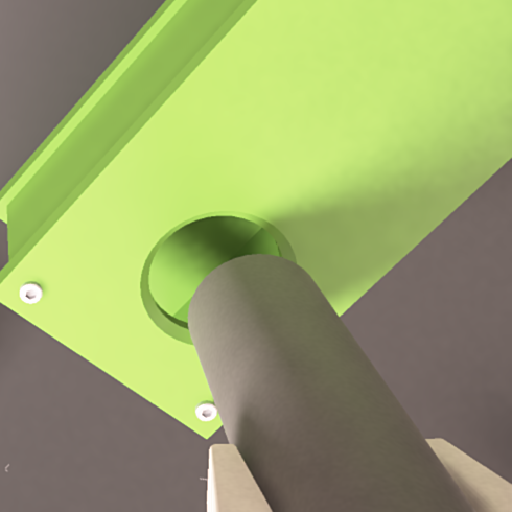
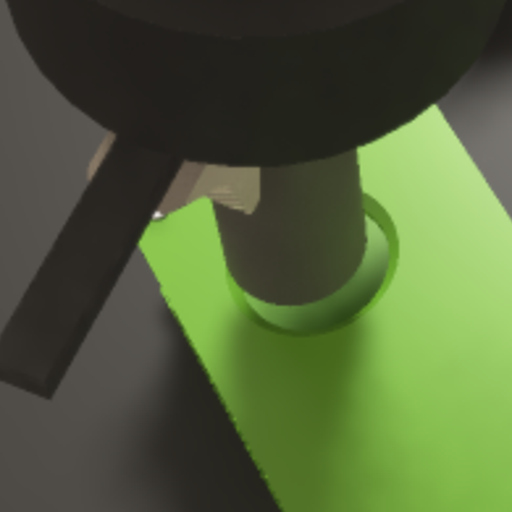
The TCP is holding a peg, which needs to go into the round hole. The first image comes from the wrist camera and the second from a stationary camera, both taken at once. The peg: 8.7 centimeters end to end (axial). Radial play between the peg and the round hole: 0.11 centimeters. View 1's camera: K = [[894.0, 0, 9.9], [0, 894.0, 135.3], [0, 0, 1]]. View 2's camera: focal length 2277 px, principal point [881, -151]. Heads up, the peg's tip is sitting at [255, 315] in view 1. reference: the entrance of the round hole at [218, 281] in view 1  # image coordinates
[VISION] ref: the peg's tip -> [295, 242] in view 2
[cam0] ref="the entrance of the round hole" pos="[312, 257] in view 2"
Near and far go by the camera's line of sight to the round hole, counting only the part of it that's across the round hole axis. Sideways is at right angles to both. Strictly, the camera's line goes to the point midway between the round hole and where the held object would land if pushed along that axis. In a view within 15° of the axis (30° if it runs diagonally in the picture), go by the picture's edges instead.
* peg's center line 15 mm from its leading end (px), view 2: [288, 201]
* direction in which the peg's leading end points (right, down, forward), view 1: [0.01, -0.29, 0.96]
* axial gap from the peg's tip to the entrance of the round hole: 12.8 mm
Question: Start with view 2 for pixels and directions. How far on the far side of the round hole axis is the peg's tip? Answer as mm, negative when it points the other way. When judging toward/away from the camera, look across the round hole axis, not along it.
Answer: -3.0
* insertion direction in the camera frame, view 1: [-0.02, -0.38, 0.92]
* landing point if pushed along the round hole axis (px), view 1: [236, 277]
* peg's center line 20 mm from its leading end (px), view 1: [287, 378]
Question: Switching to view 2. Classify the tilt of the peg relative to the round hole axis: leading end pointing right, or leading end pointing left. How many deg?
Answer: 5° left
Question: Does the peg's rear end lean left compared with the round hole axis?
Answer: no
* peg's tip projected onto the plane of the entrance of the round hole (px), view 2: [308, 275]
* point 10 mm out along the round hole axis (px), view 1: [231, 310]
